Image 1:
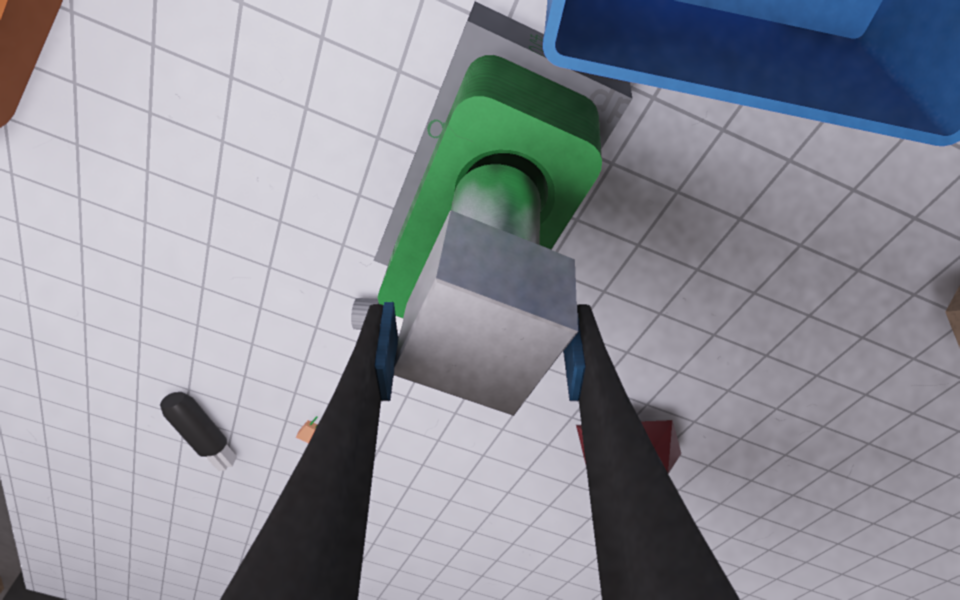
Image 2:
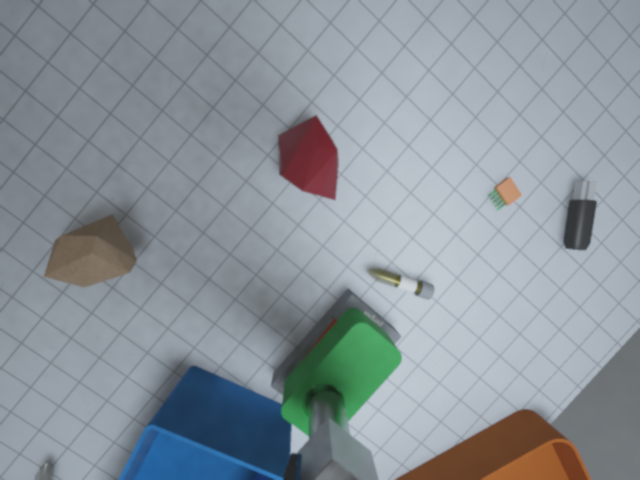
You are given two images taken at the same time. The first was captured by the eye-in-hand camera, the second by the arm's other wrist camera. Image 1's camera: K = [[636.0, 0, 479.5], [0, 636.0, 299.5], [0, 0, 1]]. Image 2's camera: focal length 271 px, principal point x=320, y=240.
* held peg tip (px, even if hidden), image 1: x=497, y=199
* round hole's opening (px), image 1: x=504, y=195
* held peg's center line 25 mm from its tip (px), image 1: x=490, y=253
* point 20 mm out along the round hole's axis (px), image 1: x=498, y=236
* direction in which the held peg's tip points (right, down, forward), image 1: [0.09, -0.66, 0.75]
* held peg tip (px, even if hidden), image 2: x=326, y=406
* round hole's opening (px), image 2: x=323, y=403
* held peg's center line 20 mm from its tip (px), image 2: x=328, y=430
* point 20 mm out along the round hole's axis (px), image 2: x=326, y=426
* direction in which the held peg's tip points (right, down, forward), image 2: [-0.04, -0.10, 0.99]
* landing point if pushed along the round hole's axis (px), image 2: x=326, y=404
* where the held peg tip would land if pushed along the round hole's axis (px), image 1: x=498, y=195

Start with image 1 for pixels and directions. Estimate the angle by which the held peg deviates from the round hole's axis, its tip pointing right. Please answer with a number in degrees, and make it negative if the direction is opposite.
-1.3

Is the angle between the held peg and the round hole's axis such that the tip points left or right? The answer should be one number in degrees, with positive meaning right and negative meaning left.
-1.3

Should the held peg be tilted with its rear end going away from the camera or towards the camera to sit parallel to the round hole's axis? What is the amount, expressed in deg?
0.3 deg away

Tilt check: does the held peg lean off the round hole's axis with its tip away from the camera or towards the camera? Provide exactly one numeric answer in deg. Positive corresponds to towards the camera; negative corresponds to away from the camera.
-0.3

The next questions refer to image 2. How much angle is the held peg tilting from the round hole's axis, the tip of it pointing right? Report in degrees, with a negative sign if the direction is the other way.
1.2
